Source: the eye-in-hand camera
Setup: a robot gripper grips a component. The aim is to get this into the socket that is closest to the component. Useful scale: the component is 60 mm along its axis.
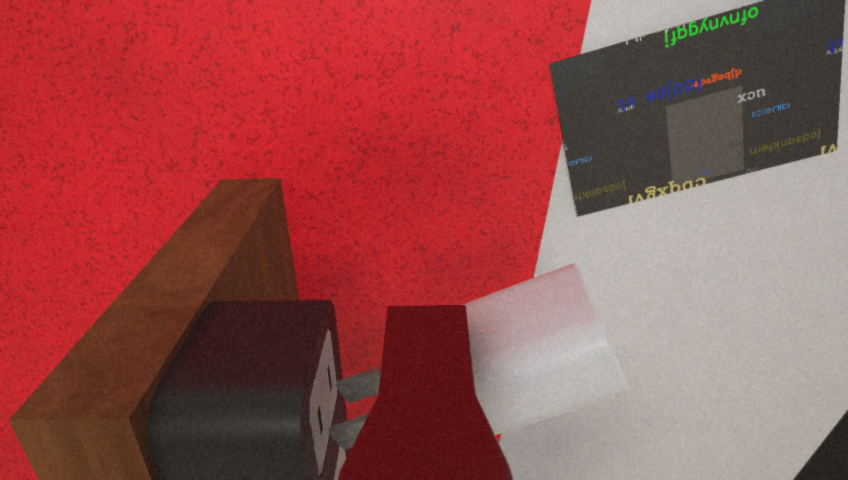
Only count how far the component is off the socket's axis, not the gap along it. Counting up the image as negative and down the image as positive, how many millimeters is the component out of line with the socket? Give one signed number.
+4 mm
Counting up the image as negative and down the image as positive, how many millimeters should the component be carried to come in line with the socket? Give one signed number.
-4 mm
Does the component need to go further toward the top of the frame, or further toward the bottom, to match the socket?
Further toward the top
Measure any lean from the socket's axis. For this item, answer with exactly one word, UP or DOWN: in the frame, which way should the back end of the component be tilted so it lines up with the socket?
DOWN
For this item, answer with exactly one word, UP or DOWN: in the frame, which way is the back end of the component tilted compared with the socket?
UP
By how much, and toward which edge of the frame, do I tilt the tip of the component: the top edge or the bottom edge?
16° toward the top edge
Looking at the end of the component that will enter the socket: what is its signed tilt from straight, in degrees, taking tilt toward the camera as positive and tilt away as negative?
-18°
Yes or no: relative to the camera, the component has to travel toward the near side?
Yes
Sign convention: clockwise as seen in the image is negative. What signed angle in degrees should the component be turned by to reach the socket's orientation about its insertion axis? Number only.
-5
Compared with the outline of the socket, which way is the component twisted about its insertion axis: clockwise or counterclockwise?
It's twisted counterclockwise.
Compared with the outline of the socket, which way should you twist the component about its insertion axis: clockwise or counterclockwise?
Twist it clockwise.
